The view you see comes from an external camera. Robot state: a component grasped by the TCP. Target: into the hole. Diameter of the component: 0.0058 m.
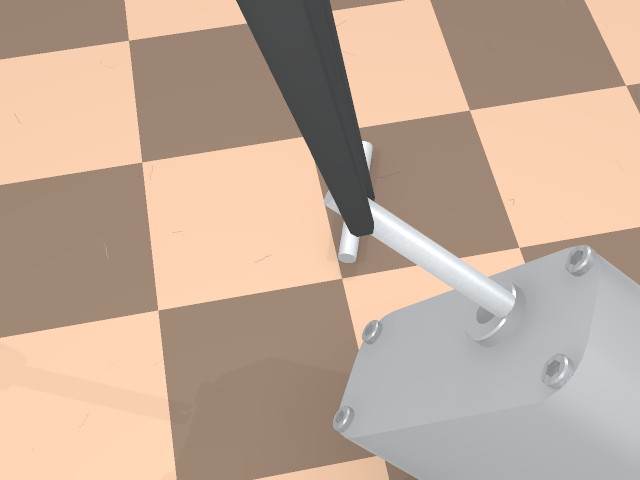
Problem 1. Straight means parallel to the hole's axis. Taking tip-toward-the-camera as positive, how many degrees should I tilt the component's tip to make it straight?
-2 degrees

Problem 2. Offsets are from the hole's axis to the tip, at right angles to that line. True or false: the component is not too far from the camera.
True

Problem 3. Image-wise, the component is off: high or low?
High
